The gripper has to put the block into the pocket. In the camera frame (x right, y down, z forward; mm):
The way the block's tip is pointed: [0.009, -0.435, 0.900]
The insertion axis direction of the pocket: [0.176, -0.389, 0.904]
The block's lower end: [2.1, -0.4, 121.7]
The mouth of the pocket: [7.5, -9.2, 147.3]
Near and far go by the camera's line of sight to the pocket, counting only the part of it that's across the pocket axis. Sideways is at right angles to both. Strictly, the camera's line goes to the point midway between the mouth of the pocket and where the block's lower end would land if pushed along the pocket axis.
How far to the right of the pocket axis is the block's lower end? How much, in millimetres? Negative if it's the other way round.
-1
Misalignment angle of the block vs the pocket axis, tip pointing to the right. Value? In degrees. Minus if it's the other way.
-10
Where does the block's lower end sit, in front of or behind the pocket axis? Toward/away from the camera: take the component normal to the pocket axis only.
In front
